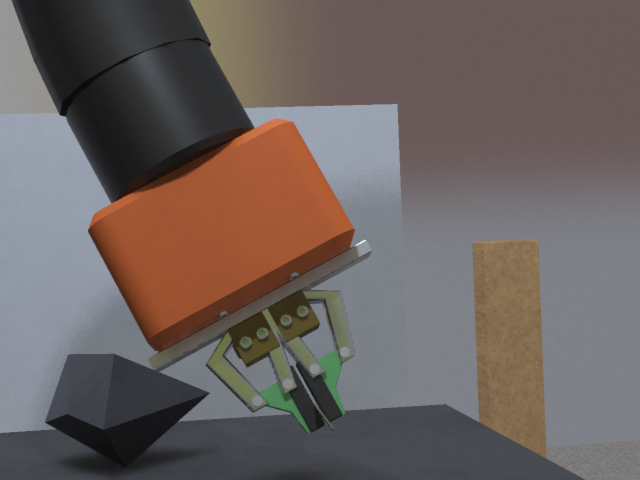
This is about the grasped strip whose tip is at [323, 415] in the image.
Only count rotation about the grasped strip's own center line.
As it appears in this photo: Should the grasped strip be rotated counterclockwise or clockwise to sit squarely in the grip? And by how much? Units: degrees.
Clockwise, 8 degrees
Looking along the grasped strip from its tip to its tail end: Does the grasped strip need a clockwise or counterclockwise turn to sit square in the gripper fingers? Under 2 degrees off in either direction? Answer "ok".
Clockwise
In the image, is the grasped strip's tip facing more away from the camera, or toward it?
Toward
